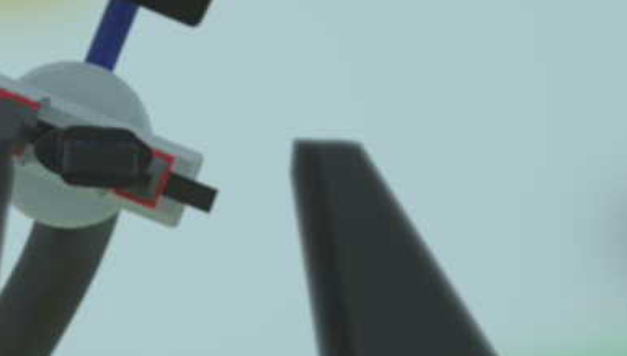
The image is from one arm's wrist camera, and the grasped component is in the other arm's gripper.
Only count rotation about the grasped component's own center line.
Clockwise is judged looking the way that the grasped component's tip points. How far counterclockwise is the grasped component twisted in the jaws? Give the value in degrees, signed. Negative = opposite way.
-18.2
